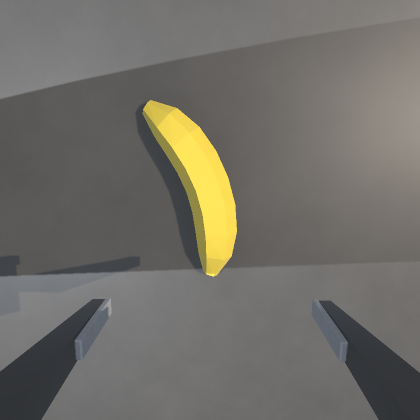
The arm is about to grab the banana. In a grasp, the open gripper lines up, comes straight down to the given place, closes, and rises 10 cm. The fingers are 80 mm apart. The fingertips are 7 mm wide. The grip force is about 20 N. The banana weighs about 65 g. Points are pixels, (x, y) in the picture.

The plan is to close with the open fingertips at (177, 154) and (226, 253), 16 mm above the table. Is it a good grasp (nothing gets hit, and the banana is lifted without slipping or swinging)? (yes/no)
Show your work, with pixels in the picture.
Way in: a finger hits the banana at (179, 152).
Answer: no
